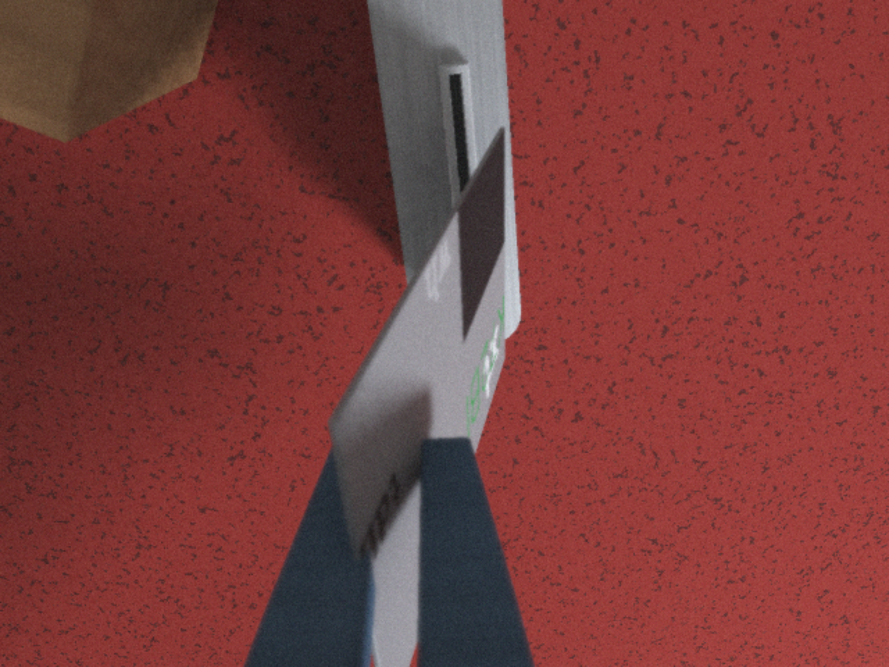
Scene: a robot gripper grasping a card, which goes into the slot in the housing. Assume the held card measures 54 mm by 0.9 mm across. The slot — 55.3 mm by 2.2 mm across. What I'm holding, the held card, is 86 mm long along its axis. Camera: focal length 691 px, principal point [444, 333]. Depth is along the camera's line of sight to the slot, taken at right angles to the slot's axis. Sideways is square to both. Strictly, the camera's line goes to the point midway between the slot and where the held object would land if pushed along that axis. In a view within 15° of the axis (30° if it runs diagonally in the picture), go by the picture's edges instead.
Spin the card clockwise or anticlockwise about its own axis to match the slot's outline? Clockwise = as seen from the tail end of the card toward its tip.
Anticlockwise
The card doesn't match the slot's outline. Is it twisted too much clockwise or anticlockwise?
clockwise
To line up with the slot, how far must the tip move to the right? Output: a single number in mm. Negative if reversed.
-4
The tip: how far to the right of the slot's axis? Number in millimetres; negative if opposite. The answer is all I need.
+4
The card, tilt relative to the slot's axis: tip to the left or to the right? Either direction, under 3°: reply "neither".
Right
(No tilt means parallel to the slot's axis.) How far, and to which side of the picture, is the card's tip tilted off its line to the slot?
20° to the right
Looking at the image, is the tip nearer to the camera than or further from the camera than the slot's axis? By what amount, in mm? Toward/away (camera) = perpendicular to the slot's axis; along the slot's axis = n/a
Further, 10 mm
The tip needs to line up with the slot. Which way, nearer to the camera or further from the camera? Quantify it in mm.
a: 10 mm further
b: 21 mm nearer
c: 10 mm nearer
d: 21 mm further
c
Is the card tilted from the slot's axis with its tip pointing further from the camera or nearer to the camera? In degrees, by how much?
Nearer, 1°
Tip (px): [503, 253]
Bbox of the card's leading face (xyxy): [500, 134, 505, 351]
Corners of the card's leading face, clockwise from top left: [500, 134], [505, 134], [505, 351], [501, 351]
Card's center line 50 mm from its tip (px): [444, 402]
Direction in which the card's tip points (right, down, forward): [0.25, -0.55, 0.80]
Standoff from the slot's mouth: 6 mm
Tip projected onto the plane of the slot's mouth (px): [499, 243]
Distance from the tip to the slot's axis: 11 mm
